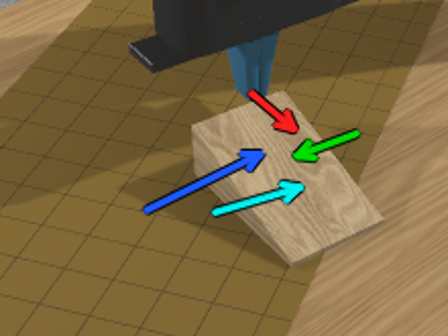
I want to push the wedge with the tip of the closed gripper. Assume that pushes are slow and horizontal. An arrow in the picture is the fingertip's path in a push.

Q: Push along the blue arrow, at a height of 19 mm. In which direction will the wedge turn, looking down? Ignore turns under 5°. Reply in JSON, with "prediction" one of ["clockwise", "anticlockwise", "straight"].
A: {"prediction": "clockwise"}
